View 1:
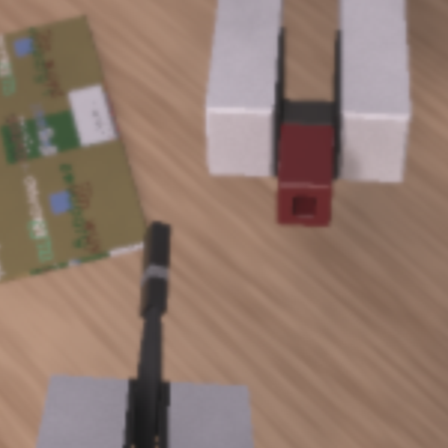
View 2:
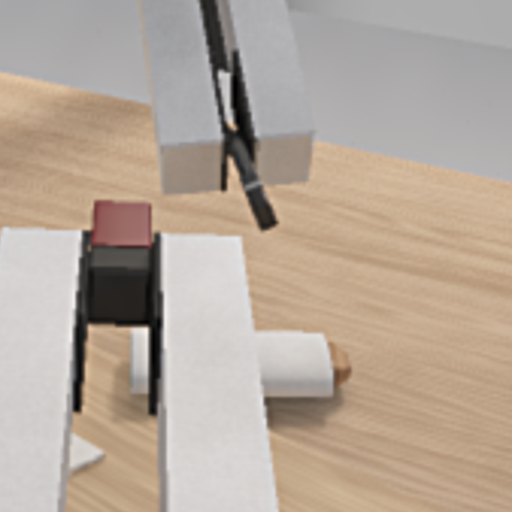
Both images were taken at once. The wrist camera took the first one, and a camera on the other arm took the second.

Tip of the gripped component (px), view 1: [157, 229]
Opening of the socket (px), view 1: [304, 207]
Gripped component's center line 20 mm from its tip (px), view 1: [152, 322]
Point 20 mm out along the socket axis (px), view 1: [300, 291]
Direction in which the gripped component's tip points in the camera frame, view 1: [0.06, -0.85, 0.53]
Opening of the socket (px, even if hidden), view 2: [121, 228]
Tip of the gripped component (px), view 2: [265, 217]
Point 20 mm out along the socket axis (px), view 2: [123, 178]
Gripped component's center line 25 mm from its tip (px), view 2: [246, 172]
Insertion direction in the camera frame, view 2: [-0.02, 0.39, -0.92]
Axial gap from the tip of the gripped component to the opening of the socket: 6.6 mm
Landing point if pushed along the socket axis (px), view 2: [268, 235]
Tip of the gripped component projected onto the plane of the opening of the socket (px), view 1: [161, 202]
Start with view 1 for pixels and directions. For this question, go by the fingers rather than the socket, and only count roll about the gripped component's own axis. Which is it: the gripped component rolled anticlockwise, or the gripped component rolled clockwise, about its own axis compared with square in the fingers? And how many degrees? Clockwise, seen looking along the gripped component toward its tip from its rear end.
Can't tell exactly from this view: somewhere between 34 degrees clockwise and 6 degrees clockwise. A closer look or another angle would help.
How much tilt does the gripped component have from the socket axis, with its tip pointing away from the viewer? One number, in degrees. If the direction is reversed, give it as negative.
-7
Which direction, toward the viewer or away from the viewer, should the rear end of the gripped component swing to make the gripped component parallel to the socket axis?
Toward
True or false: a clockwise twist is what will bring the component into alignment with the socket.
False
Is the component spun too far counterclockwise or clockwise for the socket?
Clockwise
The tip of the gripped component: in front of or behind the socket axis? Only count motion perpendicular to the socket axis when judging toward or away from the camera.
Behind
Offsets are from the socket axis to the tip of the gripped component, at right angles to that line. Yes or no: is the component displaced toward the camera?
No
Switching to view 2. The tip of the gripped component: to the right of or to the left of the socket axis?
Right
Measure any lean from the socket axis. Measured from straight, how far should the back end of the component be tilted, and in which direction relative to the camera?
6°, toward the camera
